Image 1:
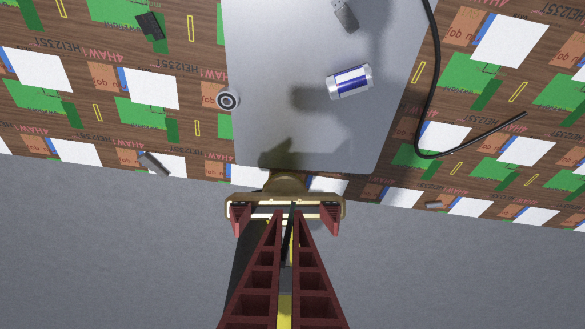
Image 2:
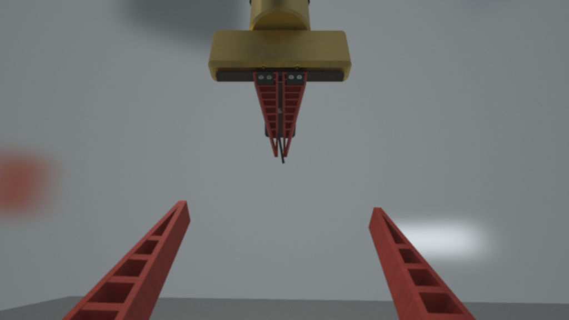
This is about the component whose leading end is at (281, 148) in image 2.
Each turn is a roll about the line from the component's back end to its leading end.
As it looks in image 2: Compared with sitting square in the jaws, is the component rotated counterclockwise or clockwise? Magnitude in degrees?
9° counterclockwise

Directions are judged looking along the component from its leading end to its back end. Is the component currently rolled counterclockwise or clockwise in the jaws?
counterclockwise

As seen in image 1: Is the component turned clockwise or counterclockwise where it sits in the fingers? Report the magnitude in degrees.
9° clockwise
